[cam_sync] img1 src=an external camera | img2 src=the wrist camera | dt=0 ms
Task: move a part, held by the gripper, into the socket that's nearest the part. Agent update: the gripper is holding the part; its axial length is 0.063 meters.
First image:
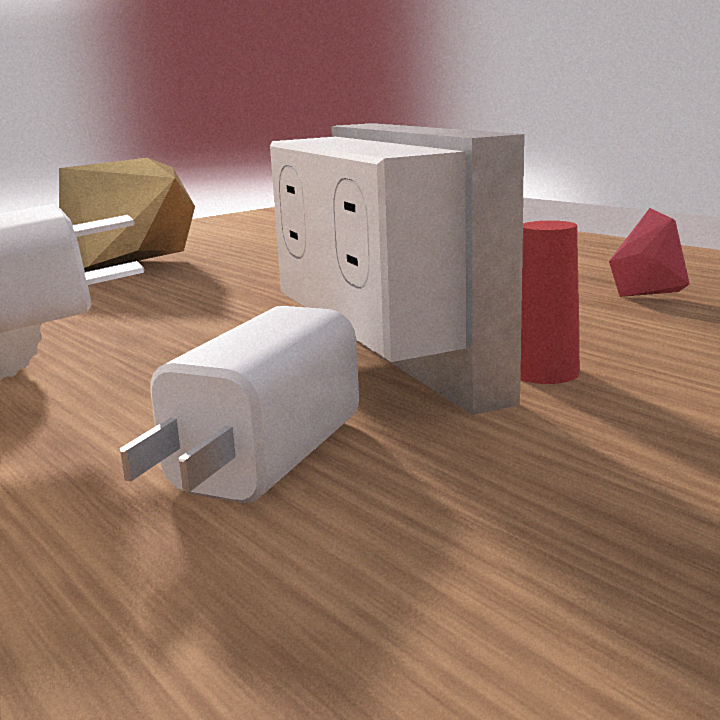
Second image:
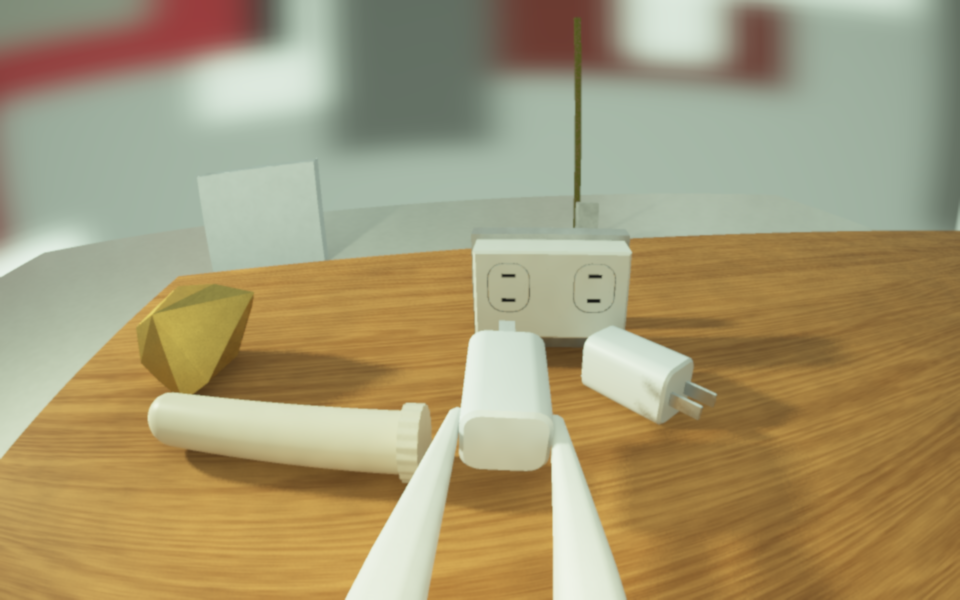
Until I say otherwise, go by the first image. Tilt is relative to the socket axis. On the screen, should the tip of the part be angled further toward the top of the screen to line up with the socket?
No
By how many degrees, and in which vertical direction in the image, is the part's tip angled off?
5° up
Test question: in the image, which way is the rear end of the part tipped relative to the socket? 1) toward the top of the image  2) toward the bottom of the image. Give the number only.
2
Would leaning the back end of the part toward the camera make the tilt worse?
Yes
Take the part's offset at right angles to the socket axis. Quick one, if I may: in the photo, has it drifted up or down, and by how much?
Down, 3.7 mm
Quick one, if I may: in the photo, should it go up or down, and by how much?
Up, 3.7 mm
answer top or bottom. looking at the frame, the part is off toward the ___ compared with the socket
bottom
